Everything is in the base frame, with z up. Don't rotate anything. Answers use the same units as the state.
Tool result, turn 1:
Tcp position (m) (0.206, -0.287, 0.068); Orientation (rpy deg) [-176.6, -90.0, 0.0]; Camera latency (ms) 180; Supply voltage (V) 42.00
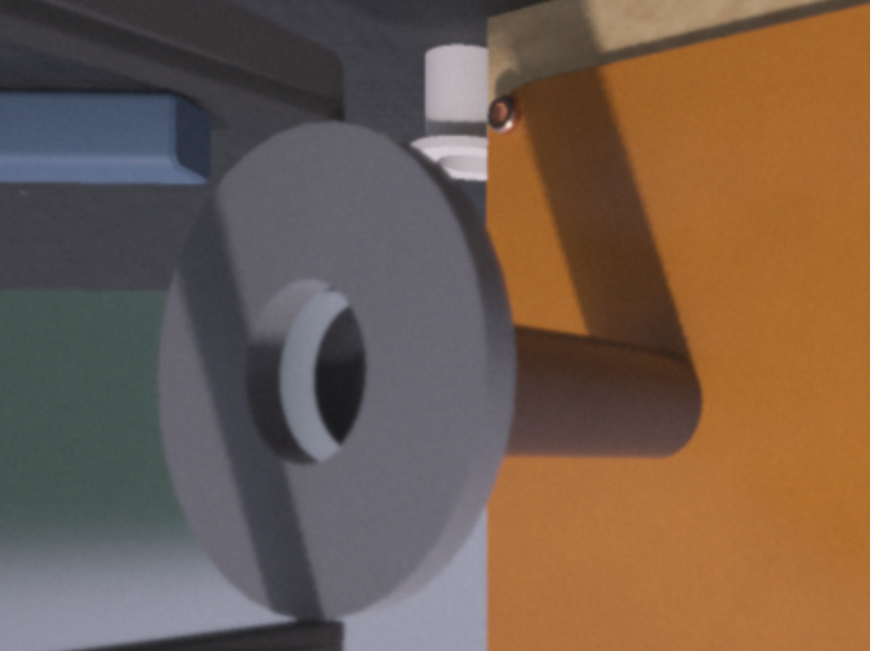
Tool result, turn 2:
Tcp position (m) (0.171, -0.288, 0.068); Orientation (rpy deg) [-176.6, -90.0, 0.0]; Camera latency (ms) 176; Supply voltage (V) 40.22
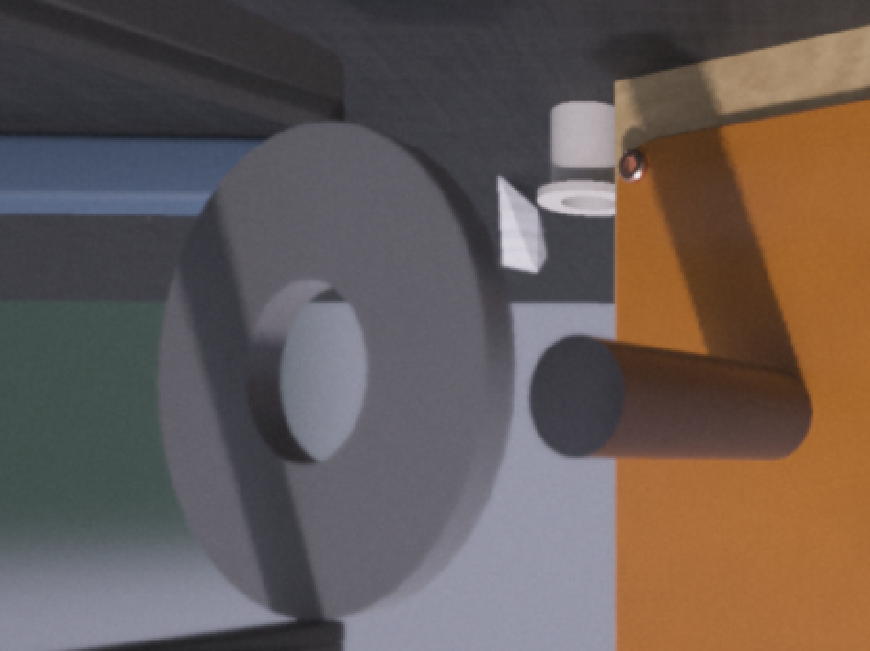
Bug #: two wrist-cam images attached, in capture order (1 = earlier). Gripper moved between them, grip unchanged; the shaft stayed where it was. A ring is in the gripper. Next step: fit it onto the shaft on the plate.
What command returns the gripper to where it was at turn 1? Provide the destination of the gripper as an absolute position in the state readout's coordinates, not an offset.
(0.206, -0.287, 0.068)
